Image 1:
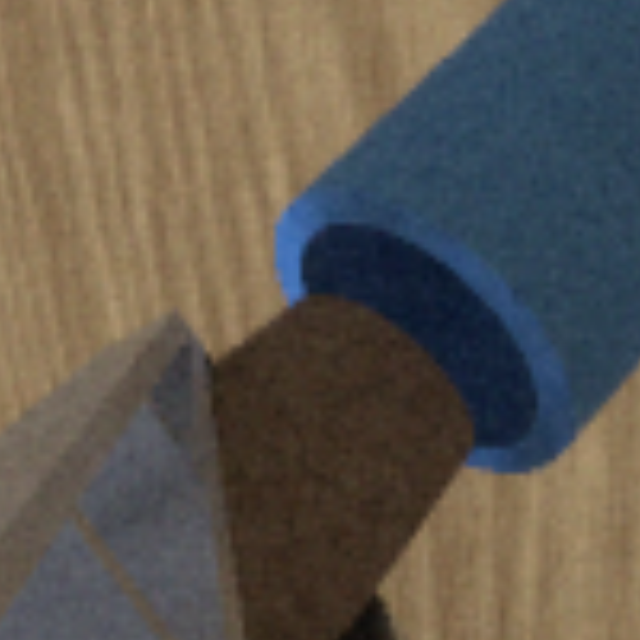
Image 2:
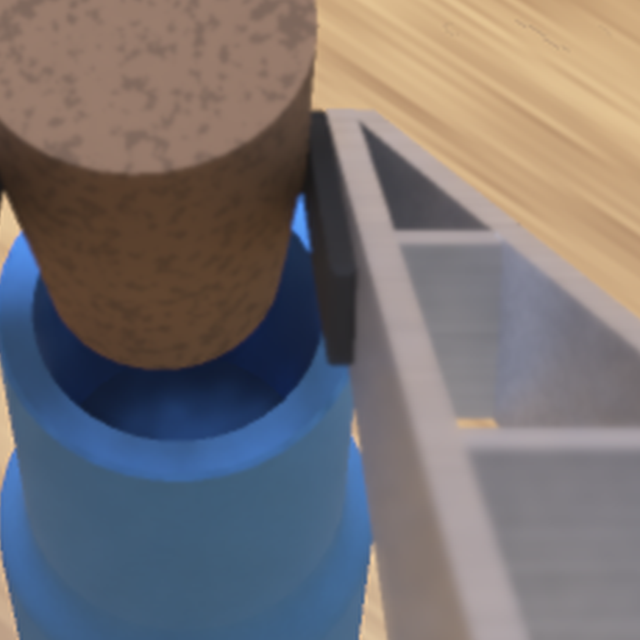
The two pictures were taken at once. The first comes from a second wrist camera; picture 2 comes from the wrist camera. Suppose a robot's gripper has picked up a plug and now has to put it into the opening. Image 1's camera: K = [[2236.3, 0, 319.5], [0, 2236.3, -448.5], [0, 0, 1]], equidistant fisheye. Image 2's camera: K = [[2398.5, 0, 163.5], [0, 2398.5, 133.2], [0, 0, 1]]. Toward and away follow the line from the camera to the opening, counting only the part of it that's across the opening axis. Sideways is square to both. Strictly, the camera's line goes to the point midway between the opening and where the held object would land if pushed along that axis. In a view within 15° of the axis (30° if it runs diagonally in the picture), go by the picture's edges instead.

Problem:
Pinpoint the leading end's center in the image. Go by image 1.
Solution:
(379, 381)

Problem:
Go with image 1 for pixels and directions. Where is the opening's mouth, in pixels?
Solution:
(415, 339)

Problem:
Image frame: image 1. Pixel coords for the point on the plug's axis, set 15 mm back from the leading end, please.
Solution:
(238, 527)

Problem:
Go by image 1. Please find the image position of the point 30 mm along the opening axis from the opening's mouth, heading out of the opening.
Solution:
(123, 628)

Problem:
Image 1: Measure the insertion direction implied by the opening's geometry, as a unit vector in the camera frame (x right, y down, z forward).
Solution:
[0.63, -0.43, 0.65]

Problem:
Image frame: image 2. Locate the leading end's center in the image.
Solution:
(163, 264)

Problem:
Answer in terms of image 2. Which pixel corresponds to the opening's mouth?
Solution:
(178, 306)

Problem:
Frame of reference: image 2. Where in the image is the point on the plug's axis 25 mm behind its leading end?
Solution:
(144, 60)

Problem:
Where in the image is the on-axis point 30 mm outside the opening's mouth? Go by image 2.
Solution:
(169, 76)

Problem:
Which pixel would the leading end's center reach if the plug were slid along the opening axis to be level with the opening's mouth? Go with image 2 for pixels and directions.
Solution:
(164, 288)

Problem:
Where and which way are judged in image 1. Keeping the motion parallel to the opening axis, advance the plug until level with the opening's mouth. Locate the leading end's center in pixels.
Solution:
(410, 350)

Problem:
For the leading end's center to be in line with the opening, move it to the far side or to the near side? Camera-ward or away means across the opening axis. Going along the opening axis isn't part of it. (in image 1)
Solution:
Near side

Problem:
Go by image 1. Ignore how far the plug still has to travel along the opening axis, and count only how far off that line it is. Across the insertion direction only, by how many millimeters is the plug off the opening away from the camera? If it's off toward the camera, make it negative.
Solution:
+1.7 mm

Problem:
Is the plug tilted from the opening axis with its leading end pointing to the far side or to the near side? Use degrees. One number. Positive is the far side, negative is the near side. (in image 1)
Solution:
-2

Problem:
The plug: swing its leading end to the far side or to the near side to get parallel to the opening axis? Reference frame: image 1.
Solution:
Far side

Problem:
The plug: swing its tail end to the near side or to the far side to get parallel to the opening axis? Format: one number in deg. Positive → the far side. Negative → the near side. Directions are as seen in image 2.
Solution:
-2
